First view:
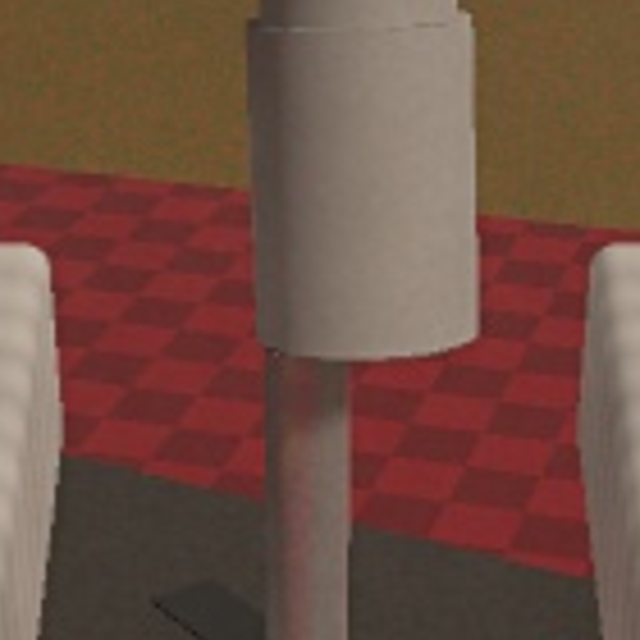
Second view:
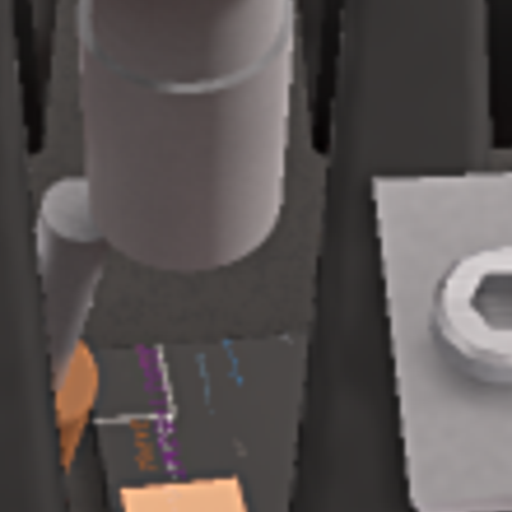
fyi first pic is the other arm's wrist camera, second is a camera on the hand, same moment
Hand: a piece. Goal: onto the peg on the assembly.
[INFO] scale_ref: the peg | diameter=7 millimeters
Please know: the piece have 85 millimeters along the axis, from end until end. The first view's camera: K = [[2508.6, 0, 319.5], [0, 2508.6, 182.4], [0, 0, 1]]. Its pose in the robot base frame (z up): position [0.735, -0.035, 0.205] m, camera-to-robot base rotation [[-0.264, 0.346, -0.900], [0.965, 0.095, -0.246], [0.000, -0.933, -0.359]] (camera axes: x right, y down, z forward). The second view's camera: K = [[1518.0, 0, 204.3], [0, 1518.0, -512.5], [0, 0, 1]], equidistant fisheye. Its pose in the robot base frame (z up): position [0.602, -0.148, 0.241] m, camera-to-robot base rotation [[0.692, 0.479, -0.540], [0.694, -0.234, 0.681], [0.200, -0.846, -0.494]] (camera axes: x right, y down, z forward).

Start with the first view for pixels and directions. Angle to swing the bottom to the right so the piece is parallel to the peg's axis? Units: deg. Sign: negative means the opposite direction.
-2
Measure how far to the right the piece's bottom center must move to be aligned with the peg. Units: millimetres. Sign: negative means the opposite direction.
-4.8
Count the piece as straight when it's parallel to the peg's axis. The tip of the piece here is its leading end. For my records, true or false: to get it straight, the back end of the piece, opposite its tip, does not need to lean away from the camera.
True
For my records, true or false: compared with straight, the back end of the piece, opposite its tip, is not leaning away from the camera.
False
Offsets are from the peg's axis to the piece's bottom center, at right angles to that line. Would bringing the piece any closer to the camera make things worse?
Yes
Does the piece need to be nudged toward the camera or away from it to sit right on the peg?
Away from it
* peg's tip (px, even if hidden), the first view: [306, 339]
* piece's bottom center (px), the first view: [367, 336]
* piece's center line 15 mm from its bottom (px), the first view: [361, 144]
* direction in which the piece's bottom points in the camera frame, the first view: [0.03, 0.99, 0.17]
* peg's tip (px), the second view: [80, 209]
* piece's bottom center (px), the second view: [184, 196]
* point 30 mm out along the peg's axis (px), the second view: [135, 8]
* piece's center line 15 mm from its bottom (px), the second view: [185, 90]
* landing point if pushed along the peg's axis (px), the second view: [177, 217]
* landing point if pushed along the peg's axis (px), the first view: [367, 379]
